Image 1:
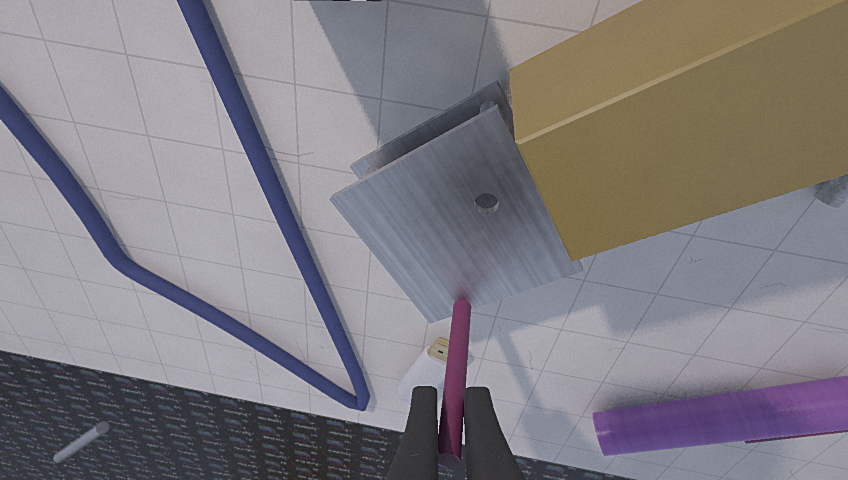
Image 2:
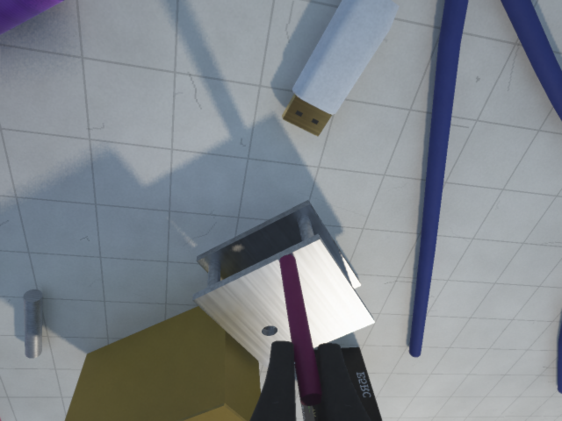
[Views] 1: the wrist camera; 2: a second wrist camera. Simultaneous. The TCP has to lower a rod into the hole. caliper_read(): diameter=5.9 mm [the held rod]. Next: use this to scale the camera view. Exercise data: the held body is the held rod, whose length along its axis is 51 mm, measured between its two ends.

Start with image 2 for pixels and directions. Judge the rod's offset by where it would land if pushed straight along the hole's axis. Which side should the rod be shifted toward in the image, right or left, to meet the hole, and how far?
Left, 10.3 mm

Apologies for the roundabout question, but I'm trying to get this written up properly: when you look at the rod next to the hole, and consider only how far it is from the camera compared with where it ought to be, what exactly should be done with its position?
Move it farther from the camera

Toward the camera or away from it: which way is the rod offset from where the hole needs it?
Toward

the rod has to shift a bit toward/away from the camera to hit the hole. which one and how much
away, 38.1 mm
